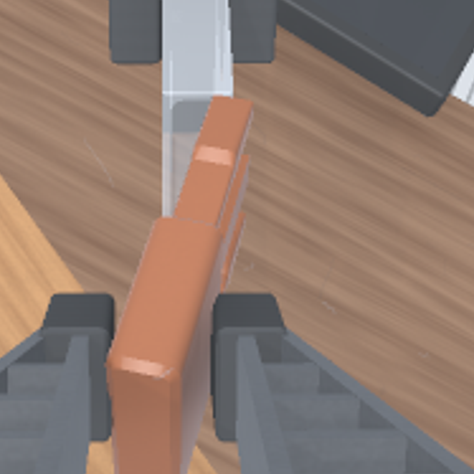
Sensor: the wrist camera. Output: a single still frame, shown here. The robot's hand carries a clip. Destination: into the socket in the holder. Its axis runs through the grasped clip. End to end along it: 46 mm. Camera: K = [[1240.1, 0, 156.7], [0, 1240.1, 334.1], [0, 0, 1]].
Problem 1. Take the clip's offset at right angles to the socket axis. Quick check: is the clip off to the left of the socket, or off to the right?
It's off to the right.
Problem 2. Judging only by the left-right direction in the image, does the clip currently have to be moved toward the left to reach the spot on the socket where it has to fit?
Yes
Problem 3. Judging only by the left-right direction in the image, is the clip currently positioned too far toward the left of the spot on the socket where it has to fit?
No
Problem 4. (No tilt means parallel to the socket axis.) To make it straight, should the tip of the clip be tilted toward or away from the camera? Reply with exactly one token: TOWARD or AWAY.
AWAY
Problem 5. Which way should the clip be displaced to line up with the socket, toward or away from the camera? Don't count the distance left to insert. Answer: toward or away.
away
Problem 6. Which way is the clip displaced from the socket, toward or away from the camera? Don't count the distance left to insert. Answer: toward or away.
toward
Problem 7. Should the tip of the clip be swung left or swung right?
It should be swung left.
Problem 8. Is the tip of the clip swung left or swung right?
It's swung right.
